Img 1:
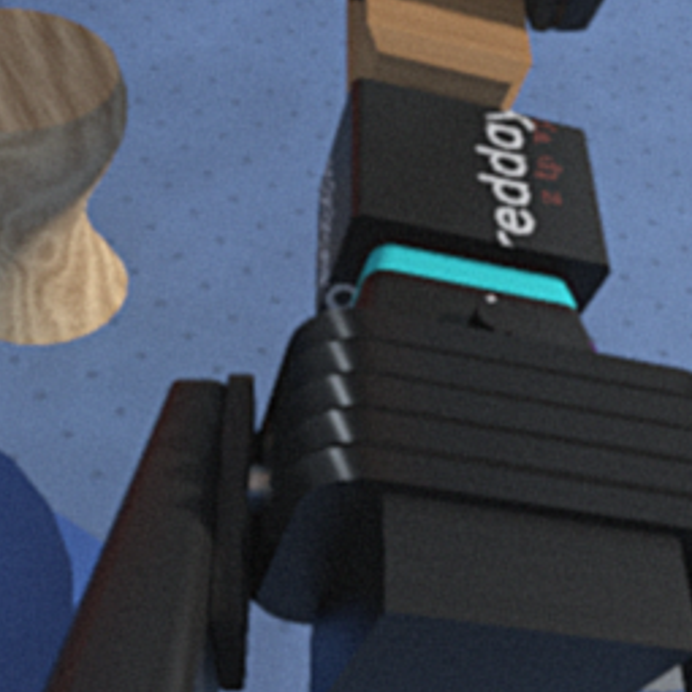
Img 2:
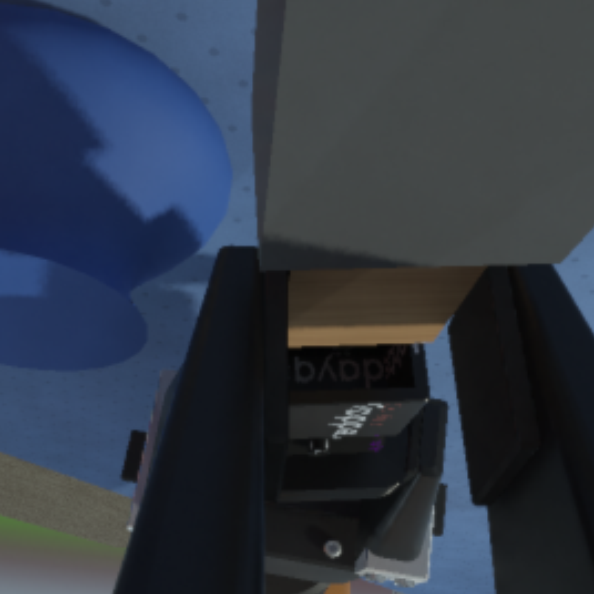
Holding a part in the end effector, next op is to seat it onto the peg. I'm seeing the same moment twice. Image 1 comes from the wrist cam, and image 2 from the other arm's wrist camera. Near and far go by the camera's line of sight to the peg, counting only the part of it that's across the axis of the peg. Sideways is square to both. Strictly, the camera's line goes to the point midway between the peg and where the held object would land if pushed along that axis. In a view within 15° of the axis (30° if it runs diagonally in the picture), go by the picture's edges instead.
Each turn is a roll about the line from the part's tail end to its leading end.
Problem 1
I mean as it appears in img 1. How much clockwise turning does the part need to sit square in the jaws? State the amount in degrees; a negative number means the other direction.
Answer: -12

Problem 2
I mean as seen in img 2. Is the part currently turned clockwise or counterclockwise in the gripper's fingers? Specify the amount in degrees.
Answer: counterclockwise, 12 deg

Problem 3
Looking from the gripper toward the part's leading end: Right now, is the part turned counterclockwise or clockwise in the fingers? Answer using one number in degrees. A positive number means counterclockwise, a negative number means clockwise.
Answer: -12

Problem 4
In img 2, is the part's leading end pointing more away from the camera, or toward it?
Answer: toward
